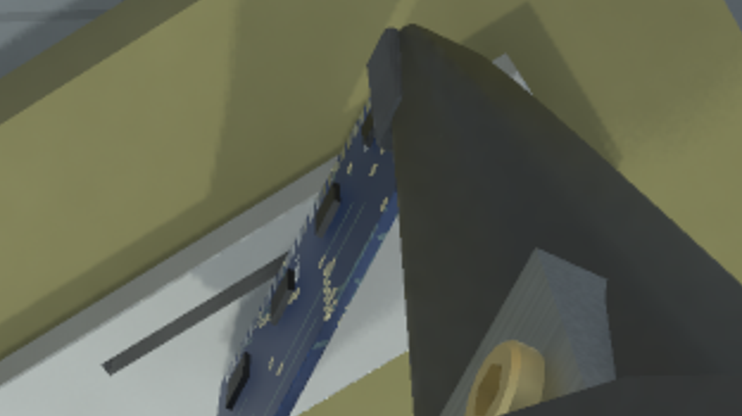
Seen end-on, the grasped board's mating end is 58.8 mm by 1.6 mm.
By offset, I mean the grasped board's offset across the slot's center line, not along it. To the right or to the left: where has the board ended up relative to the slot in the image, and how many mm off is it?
To the right, 5.9 mm
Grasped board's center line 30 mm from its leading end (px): (312, 323)
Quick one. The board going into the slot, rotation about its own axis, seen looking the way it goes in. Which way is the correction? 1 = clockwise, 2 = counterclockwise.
1
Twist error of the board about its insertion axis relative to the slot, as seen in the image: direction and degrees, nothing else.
counterclockwise 32.3°
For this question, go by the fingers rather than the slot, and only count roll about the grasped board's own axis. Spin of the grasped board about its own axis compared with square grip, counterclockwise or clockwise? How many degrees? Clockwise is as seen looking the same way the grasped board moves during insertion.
0.0°
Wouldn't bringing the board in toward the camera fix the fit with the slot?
No
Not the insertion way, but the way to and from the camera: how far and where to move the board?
7.7 mm farther from the camera
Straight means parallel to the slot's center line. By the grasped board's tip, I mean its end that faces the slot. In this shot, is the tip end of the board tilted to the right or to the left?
It's tilted to the right.
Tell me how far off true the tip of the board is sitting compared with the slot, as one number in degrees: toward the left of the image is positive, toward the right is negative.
-3.7°
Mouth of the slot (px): (276, 266)
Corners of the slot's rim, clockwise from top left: (102, 363), (446, 155), (455, 168), (111, 375)
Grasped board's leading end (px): (312, 218)
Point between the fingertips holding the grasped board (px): (313, 290)
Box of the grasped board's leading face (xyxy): [223, 43, 407, 381]
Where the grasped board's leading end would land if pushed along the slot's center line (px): (311, 213)
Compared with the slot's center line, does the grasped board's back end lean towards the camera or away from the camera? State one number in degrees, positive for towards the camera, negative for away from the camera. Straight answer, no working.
+0.5
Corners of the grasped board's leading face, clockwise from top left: (397, 43), (407, 48), (233, 381), (223, 377)
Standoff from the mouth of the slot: 1.6 mm
